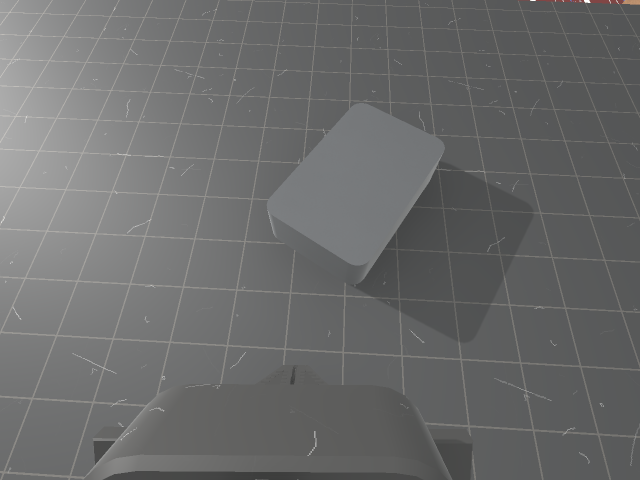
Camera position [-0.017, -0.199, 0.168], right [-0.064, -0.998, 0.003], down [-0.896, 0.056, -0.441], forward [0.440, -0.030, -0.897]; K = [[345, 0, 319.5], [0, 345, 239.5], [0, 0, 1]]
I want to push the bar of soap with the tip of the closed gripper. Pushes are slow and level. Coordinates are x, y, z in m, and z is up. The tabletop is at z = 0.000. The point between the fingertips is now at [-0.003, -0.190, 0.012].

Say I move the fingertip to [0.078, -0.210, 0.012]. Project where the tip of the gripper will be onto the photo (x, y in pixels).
[329, 208]

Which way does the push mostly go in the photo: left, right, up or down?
up

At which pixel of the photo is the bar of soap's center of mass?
[357, 188]

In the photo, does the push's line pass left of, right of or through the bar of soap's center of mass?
Left of it

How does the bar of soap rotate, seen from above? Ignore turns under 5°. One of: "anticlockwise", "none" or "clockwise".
clockwise

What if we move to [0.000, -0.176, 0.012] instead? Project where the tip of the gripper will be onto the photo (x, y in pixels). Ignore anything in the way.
[262, 371]

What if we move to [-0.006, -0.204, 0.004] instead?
[327, 382]

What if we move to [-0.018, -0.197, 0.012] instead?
[314, 414]
